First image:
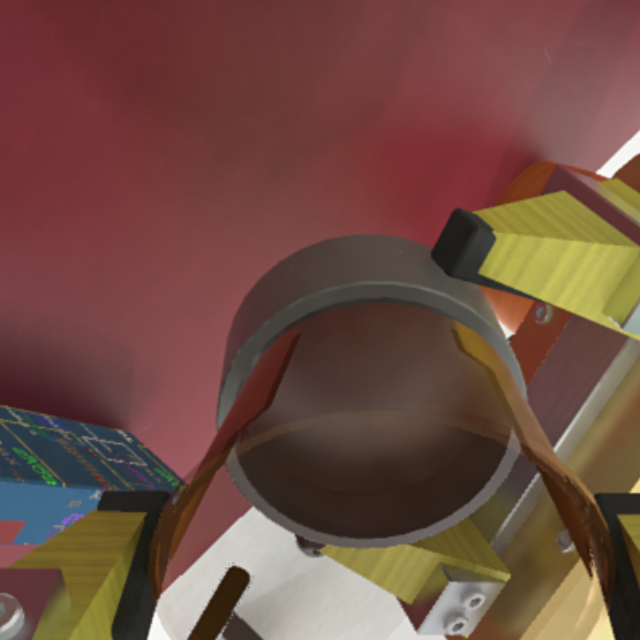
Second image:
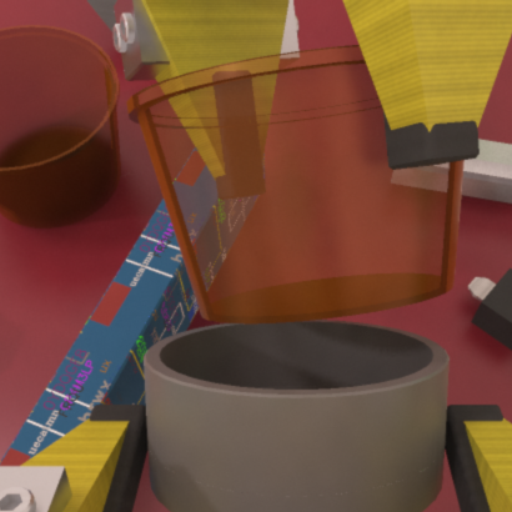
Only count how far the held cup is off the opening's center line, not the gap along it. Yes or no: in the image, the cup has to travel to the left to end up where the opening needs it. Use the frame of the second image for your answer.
Yes

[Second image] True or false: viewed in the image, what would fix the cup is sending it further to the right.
False

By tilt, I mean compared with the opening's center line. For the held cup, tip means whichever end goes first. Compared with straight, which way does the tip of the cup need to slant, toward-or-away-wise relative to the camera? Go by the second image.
Away from the camera

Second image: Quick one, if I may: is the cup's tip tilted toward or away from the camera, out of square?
Toward

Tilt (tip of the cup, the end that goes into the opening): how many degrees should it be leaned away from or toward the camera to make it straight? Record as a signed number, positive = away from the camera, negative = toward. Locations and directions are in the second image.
2°

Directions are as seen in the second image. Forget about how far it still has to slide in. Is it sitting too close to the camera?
No

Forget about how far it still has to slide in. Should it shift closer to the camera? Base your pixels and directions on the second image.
Yes

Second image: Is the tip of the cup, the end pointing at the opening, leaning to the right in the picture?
Yes
